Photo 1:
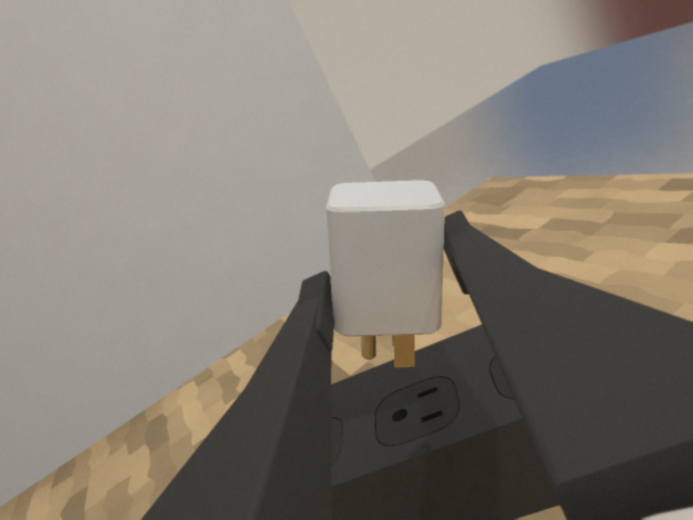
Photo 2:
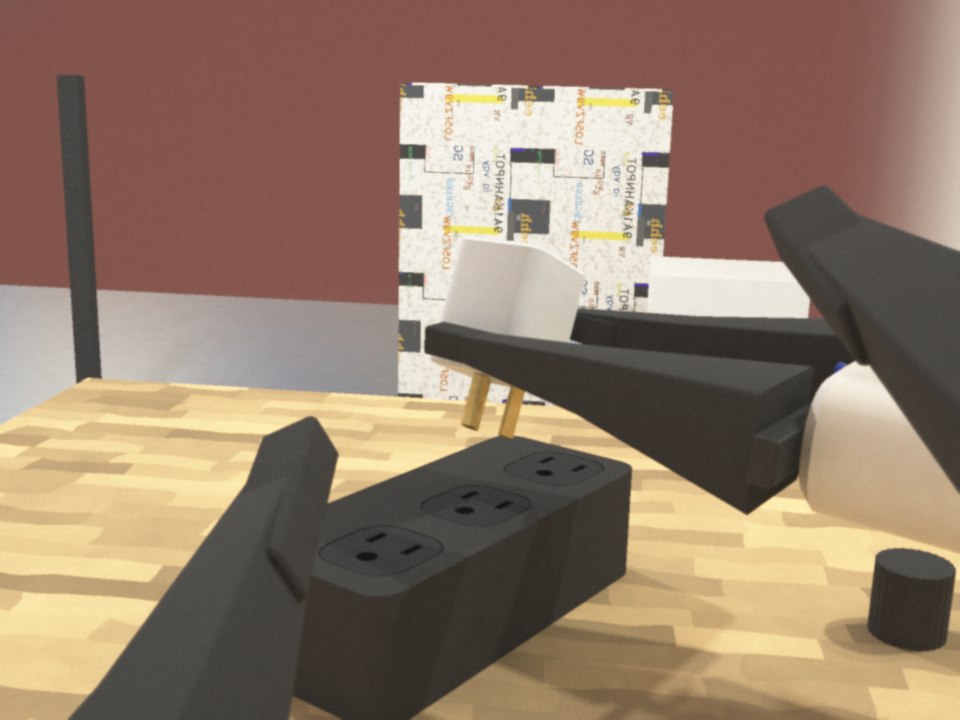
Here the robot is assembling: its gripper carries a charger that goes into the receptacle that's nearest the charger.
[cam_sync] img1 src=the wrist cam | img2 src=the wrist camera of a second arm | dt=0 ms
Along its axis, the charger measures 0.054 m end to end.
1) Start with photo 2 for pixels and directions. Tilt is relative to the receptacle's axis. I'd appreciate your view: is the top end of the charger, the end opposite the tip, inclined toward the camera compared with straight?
No
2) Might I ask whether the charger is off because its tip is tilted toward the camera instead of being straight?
Yes
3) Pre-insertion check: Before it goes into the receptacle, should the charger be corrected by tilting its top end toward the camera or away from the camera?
Its top end should be tilted 19.7° toward the camera.
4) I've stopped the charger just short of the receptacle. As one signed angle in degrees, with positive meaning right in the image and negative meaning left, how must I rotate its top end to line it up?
-13.4°
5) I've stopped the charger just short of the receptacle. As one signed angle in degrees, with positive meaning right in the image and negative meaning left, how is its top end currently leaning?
13.4°
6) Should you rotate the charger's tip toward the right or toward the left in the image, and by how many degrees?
Toward the right, 13.4°
